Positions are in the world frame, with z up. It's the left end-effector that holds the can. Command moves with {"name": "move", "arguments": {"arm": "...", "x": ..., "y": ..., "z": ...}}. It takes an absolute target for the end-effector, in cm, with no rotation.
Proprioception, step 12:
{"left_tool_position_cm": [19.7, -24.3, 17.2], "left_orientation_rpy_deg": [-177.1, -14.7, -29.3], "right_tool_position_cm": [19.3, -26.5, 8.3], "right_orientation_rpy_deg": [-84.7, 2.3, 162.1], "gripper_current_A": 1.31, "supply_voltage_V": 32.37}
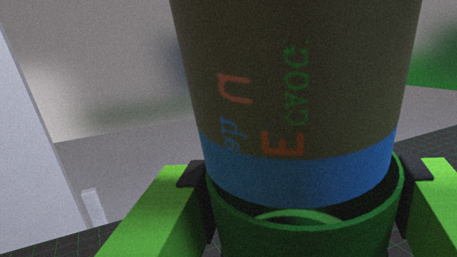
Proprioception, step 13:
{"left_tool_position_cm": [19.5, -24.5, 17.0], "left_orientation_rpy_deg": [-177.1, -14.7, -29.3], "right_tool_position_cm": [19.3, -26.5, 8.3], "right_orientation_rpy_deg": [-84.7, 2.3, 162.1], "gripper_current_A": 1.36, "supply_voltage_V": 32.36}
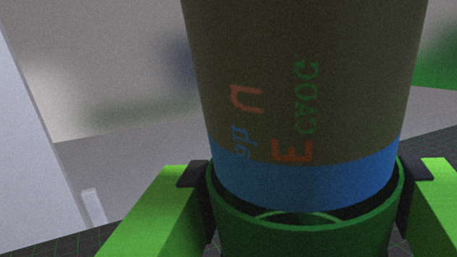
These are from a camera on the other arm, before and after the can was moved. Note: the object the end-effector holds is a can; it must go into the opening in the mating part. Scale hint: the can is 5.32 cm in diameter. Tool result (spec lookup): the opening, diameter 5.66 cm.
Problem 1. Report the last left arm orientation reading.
[-177.1, -14.7, -29.3]
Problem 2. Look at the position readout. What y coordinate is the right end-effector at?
-26.5
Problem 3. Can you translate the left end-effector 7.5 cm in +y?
{"name": "move", "arguments": {"arm": "left", "x": 19.5, "y": -17.0, "z": 17.0}}
